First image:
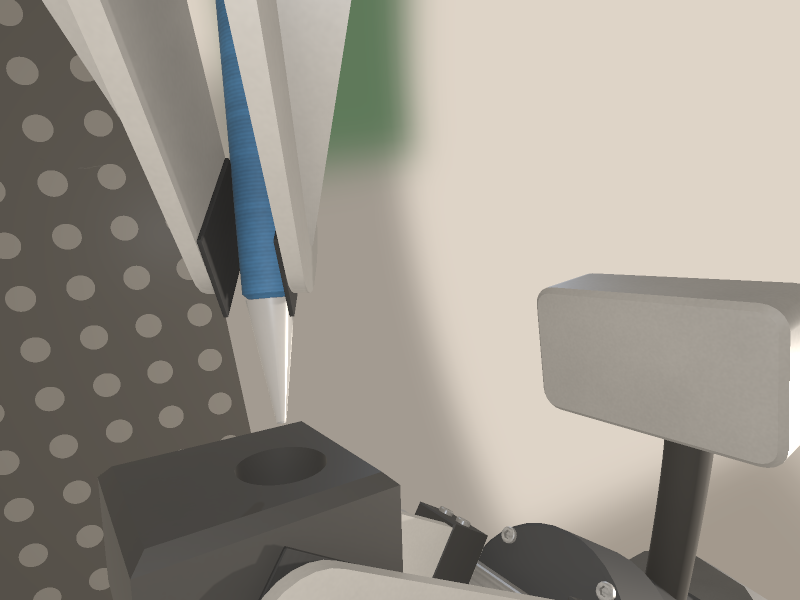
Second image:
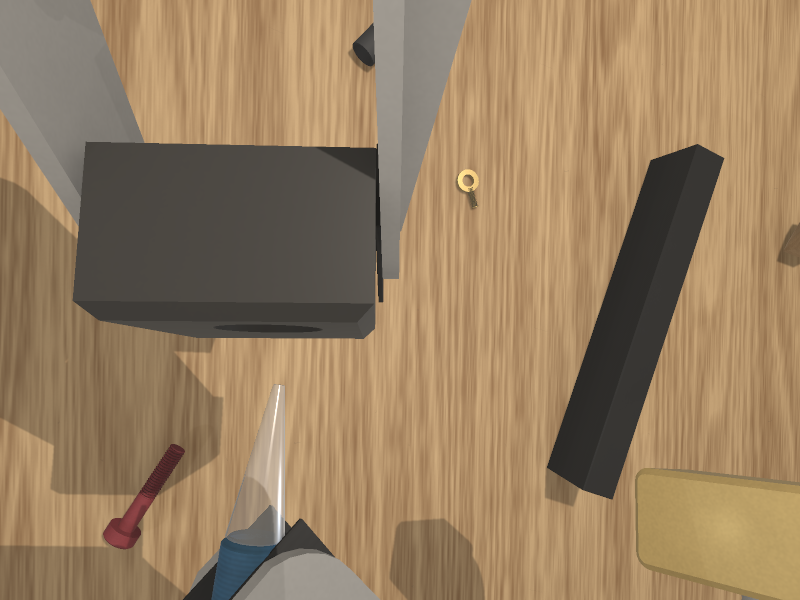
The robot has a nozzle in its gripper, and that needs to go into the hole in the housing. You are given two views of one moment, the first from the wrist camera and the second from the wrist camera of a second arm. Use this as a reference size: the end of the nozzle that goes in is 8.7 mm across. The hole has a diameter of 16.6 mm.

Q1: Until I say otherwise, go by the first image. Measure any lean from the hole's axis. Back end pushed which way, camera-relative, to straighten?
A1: Toward the camera.

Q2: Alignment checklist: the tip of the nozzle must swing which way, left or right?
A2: left

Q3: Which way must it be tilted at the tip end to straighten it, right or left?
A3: left

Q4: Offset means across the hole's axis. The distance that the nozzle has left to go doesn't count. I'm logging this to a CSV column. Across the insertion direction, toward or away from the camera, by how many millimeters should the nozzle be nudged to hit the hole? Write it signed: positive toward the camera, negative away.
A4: -1.7

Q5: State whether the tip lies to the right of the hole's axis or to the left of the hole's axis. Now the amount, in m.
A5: 0.0004 m right
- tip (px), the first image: (281, 422)
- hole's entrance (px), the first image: (281, 464)
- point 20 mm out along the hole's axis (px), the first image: (275, 357)
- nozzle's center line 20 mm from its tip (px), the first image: (271, 310)
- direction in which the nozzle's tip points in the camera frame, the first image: [0.09, 1.00, 0.01]
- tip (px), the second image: (279, 384)
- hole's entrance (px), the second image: (269, 328)
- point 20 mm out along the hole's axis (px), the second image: (264, 462)
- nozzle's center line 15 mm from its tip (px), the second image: (263, 485)
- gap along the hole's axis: 0.0085 m
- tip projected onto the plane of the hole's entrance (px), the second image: (280, 329)
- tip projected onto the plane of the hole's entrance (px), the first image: (284, 468)

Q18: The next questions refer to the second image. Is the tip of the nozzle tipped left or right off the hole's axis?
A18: right

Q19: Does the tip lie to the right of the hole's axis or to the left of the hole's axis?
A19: right
